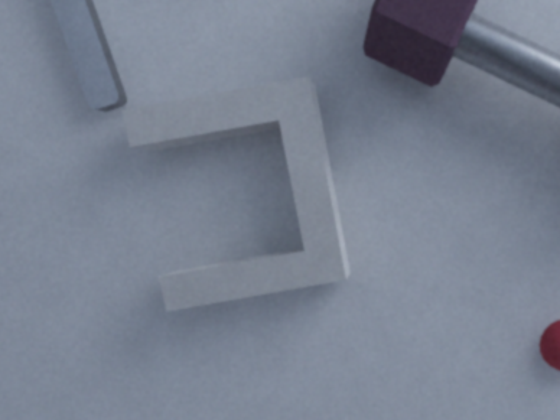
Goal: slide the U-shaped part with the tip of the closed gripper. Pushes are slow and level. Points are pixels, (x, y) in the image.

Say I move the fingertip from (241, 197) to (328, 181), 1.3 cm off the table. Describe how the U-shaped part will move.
It slides along with almost no turn.
